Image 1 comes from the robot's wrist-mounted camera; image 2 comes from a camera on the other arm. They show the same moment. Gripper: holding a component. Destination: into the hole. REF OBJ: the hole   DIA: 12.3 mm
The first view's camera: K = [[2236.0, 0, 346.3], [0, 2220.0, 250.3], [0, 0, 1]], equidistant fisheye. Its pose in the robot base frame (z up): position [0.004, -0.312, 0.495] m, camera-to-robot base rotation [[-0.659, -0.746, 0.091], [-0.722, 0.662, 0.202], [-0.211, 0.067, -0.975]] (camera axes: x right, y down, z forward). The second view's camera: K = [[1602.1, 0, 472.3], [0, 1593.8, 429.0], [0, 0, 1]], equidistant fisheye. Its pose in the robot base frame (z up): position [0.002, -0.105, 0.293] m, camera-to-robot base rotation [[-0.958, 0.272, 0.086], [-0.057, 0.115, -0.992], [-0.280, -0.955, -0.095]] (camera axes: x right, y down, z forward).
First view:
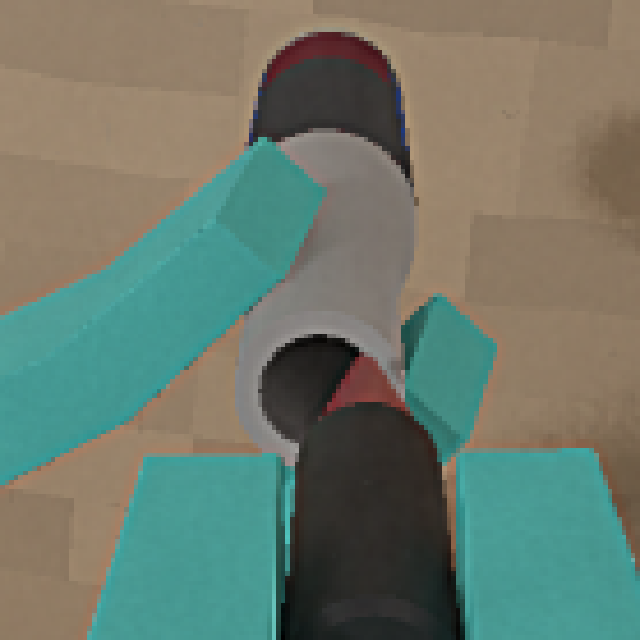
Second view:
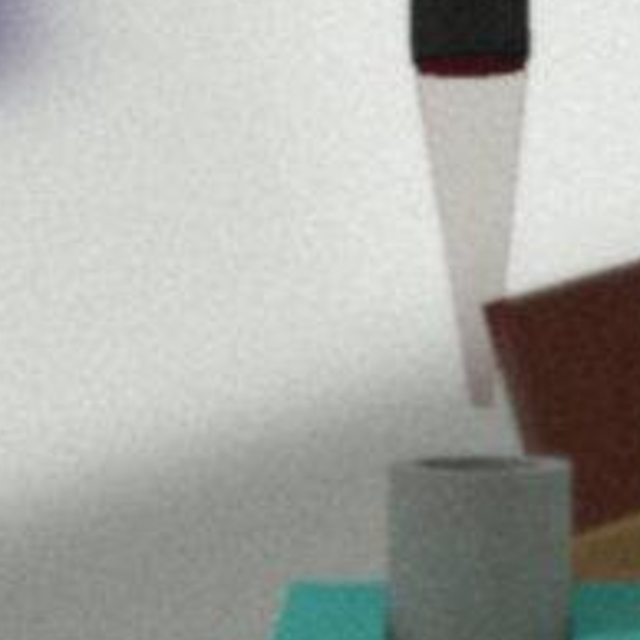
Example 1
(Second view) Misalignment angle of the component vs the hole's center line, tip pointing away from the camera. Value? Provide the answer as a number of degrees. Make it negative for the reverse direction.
-2
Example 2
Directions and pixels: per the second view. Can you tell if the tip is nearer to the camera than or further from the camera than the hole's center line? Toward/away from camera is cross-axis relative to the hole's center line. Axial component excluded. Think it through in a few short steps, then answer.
The second view: tip at [482, 406], hole at [479, 463]
The first view: tip at [365, 364], hole at [319, 391]
Let g be the gap along the axis, d the offset away from the second view's camera, and s the offset to the right in the second view
s ≈ 0.3 mm
In the second view it looks 5.7 mm out along the axis: 0.99 g + 0.11 d = 5.7
In the first view it looks -2.8 mm out along the axis: 0.32 g - 0.71 d + 0.62 s = -2.8
Solving: g = 5.0 mm, d = 6.5 mm
=> further
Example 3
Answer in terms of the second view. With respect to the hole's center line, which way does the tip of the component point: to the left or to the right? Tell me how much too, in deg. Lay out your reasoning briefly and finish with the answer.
Tip at [482, 406]
30 mm back along its center line: [472, 104]
If it were straight, that would be at [482, 102]
The difference has a component of 9.9 px to the left
At about 10.17 px/mm, that's 9.9 / 10.17 = 1.0 mm
Its back end leans asin(1.0 / 30) = 2° that way, so its tip points to the right
=> right, 2°
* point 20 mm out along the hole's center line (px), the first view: [317, 459]
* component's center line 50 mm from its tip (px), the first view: [369, 532]
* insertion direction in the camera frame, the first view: [0.00, -0.26, 0.97]
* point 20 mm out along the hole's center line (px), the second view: [479, 252]
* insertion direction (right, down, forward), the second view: [0.00, 1.00, 0.09]
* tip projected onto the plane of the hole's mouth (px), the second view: [482, 456]
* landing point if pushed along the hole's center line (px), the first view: [365, 349]
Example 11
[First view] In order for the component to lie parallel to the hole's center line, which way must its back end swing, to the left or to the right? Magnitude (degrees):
0°
